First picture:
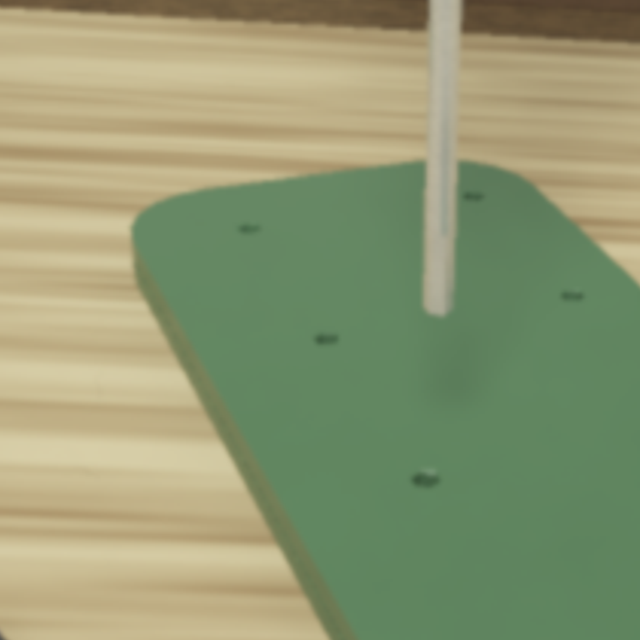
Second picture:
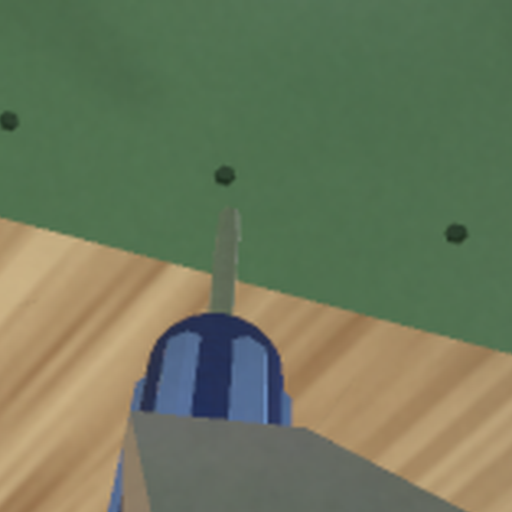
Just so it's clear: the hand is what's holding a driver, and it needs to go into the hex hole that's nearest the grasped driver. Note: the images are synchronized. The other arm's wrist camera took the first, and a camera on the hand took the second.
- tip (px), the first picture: (438, 309)
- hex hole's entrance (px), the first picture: (425, 478)
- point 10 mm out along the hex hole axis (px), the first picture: (426, 405)
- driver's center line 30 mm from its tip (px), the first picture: (444, 55)
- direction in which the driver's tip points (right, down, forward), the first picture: [-0.09, 0.86, 0.51]
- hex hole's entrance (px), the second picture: (224, 175)
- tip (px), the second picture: (229, 216)
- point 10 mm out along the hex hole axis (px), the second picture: (219, 191)
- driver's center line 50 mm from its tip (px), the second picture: (217, 335)
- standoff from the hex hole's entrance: 23.7 mm
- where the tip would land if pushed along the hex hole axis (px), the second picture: (240, 177)
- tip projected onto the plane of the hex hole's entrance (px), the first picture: (436, 489)

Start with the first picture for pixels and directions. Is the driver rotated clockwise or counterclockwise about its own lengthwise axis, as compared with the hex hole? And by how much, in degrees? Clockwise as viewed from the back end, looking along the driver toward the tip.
Can't tell exactly from this view: somewhere between 15° clockwise and 24° counterclockwise. A closer look or another angle would help.

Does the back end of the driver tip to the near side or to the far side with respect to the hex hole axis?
near side

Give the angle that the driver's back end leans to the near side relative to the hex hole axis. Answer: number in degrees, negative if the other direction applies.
3

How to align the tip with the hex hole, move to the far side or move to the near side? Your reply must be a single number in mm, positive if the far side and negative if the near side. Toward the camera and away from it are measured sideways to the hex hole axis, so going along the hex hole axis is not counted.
2.3

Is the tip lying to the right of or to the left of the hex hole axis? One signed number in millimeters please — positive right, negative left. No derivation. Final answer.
1.3

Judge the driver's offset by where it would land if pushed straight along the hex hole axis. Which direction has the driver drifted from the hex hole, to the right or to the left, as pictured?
It has drifted to the right.

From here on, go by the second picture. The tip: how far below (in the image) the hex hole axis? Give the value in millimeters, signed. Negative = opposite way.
0.1
